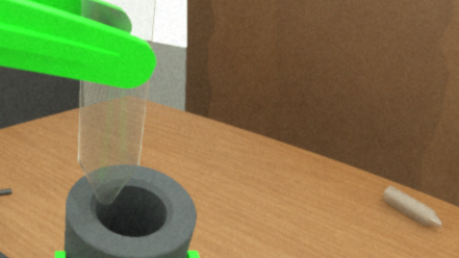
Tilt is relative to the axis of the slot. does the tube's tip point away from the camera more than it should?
no

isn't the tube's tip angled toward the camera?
yes

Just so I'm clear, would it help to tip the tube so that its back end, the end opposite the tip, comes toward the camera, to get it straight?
Yes

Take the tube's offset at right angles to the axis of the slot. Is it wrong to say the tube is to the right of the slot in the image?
Yes

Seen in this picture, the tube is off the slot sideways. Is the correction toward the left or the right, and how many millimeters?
Toward the right, 7 mm
